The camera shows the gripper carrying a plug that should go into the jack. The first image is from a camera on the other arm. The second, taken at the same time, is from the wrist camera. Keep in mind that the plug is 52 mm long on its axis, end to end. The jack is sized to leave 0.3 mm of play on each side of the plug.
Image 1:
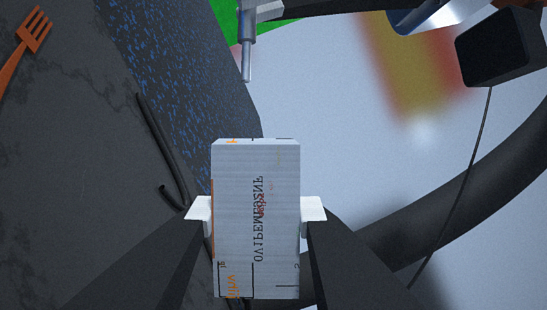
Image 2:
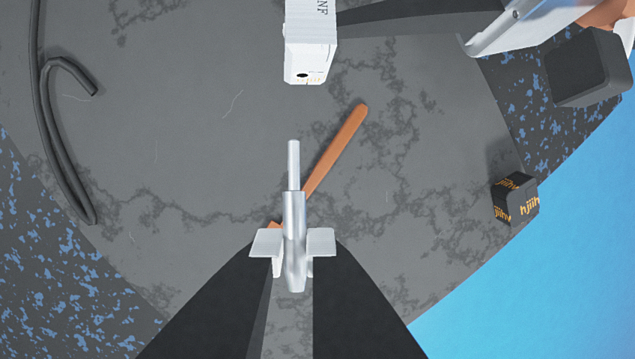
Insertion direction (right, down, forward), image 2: [-0.02, -0.99, 0.12]
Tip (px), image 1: (245, 82)
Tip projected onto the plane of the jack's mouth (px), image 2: (293, 75)
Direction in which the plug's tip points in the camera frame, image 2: [-0.02, -0.99, 0.12]
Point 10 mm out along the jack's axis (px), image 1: (245, 114)
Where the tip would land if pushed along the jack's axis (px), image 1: (244, 140)
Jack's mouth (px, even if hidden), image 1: (245, 140)
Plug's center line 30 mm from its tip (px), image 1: (247, 17)
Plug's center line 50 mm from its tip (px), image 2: (296, 285)
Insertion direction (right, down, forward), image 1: [0.00, 1.00, -0.06]
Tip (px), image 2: (293, 140)
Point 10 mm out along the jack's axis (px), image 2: (302, 101)
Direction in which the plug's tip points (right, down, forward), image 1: [0.00, 1.00, -0.06]
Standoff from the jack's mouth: 24.0 mm

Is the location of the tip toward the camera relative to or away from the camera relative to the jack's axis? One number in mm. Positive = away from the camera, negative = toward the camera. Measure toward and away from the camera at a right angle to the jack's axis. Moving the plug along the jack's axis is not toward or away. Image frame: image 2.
0.3

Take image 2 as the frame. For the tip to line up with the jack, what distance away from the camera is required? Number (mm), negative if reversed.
-0.3
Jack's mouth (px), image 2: (302, 75)
